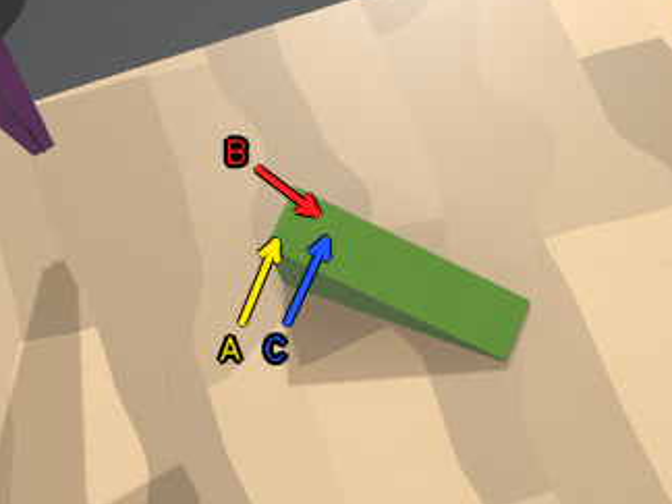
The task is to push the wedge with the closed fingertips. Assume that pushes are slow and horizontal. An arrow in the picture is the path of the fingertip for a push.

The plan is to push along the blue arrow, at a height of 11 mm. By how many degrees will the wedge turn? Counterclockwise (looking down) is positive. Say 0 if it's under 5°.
-32

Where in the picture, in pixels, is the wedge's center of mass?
[370, 269]

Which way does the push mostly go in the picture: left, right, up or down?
up

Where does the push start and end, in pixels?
From [286, 323] to [326, 239]
